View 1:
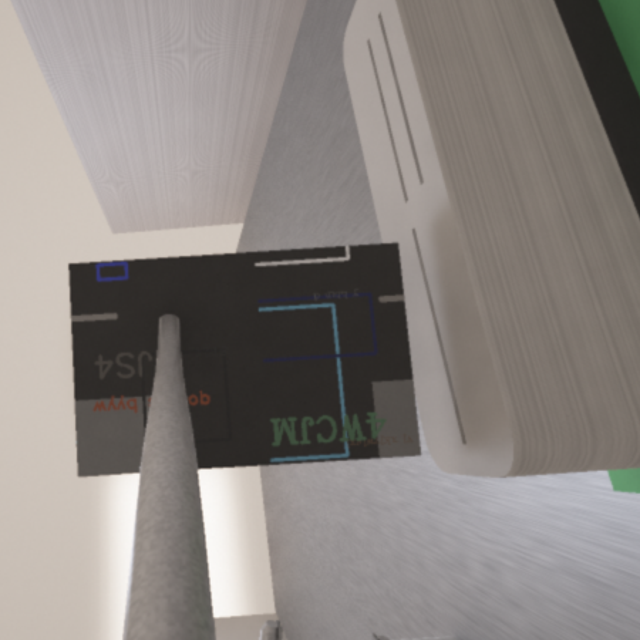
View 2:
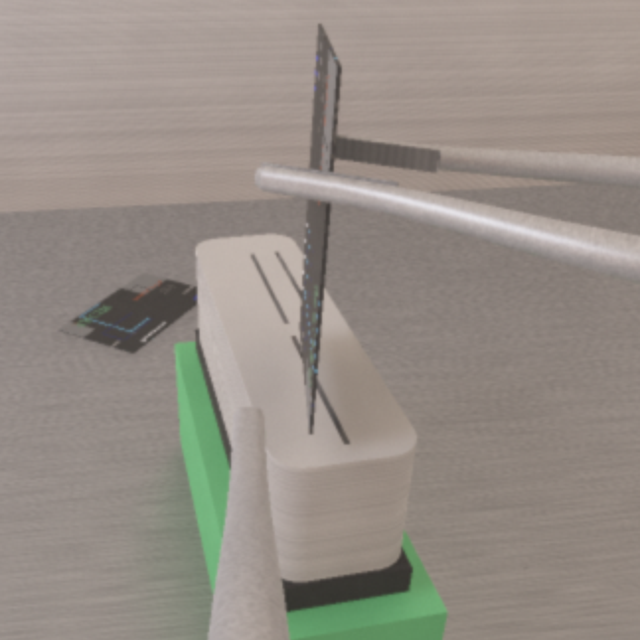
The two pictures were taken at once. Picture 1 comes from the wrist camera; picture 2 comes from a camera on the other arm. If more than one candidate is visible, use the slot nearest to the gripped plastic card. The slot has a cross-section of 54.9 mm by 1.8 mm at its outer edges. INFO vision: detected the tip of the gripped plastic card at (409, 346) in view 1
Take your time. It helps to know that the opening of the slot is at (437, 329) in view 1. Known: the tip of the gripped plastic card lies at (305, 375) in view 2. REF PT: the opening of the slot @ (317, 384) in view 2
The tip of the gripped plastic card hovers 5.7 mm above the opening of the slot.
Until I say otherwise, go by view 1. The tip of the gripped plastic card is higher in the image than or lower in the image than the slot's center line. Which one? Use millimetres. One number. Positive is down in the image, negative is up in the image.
3.9
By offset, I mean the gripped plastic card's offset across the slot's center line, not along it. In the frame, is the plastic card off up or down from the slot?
down
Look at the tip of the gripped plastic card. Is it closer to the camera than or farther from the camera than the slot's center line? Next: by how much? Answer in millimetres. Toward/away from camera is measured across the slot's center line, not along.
4.0 mm farther
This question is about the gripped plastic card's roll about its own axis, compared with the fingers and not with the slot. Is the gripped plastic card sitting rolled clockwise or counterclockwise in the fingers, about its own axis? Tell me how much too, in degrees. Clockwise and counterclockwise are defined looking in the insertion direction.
26° counterclockwise
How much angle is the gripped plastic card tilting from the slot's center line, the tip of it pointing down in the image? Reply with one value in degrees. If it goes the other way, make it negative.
1
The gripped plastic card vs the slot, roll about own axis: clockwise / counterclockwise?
clockwise
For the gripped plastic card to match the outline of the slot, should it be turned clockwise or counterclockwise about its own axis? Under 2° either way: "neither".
counterclockwise
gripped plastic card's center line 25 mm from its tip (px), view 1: (311, 353)
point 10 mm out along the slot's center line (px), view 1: (396, 332)
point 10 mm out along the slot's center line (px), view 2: (319, 354)
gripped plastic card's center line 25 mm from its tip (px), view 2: (311, 293)
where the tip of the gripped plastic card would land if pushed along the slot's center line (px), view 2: (304, 392)
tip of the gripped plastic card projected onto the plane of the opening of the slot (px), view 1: (431, 345)
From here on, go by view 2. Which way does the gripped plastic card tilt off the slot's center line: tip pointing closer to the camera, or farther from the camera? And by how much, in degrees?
1° closer
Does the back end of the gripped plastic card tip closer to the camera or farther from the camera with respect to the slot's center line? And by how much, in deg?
1° farther
